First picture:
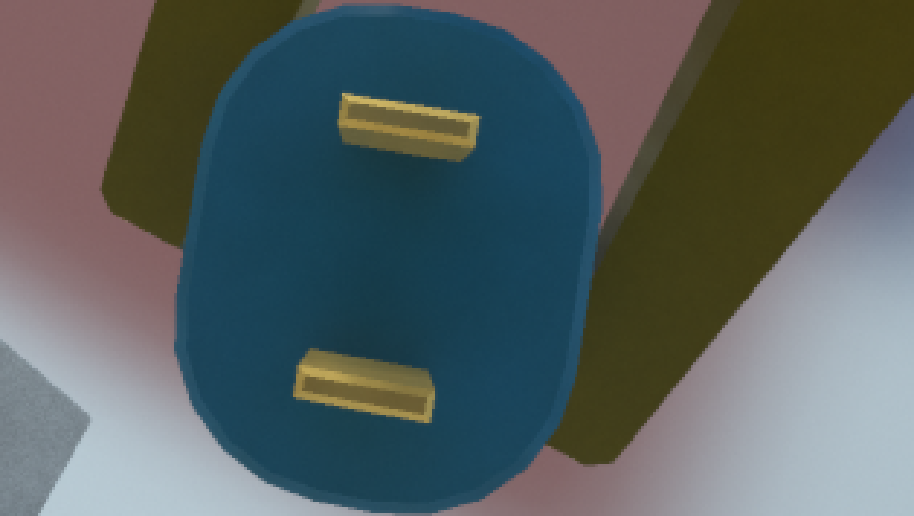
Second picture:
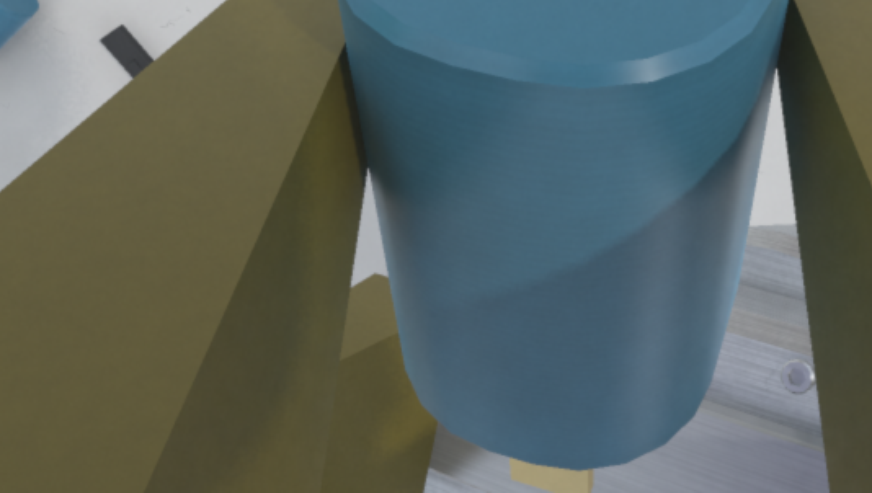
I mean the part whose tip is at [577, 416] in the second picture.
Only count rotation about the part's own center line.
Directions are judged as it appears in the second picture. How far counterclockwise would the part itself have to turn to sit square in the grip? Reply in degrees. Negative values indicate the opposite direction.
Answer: 17.8
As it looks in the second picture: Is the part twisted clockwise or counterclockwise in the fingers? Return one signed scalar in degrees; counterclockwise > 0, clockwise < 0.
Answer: -17.8
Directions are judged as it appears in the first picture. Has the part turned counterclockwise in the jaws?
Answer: yes
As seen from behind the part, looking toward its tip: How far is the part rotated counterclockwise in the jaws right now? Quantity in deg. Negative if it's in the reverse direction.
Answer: -17.8
